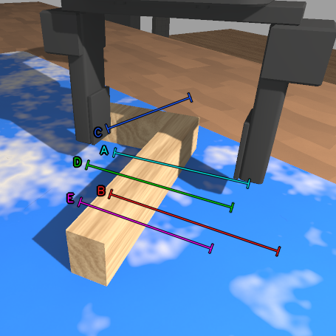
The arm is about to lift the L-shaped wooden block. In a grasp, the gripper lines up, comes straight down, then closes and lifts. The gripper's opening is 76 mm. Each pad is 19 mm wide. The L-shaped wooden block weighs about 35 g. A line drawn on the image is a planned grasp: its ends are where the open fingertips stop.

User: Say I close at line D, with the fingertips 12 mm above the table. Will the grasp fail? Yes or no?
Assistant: No
